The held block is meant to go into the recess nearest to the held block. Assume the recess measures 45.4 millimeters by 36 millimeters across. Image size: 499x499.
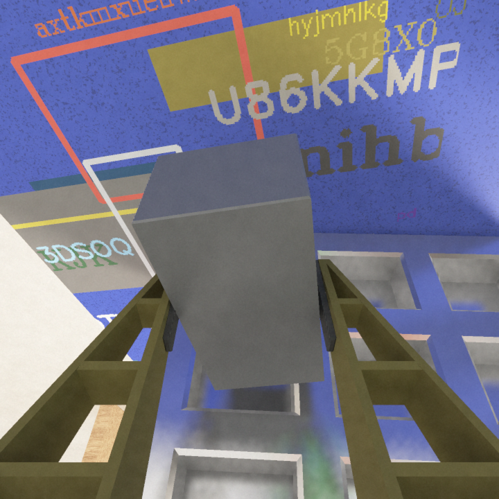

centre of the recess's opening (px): (243, 367)
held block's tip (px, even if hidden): (267, 348)
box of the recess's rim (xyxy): [186, 330, 295, 410]
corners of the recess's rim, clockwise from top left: (199, 330), (292, 333), (295, 410), (186, 405)
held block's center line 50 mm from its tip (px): (246, 266)
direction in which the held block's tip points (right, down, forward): [0.17, 0.73, 0.66]

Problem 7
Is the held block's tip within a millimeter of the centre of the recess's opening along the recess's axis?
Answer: no
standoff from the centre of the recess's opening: 13.6 mm
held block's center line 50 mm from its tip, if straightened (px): (269, 272)
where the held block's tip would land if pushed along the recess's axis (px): (266, 363)

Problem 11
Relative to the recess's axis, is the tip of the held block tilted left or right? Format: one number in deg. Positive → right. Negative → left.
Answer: 9

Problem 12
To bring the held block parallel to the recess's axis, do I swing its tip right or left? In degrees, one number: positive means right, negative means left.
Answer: -9

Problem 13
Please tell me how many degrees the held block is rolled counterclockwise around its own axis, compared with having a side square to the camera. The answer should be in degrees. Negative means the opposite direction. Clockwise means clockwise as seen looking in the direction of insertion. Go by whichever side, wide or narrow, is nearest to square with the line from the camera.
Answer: -11

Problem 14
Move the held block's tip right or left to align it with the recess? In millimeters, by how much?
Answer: left, 10.8 mm

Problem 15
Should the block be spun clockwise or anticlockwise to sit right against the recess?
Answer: clockwise

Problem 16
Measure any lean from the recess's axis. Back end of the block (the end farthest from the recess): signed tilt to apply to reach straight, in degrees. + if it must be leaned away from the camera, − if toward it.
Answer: -4°

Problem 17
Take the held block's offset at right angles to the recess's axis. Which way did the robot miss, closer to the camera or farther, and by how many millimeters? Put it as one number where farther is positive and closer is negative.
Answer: +1.4 mm

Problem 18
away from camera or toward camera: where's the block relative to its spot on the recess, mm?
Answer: away from camera, 1.4 mm
